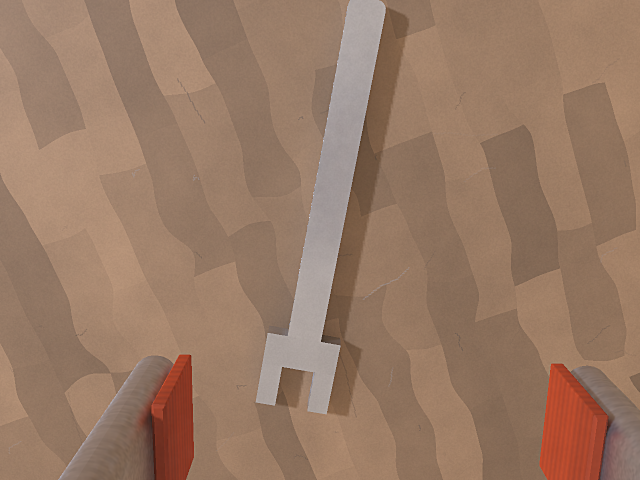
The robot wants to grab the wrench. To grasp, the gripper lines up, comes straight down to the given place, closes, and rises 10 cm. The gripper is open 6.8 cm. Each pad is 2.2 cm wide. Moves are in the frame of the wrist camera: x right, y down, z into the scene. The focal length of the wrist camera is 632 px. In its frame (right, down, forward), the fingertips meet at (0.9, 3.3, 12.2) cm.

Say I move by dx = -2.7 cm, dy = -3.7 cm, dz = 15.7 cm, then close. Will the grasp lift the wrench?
Yes
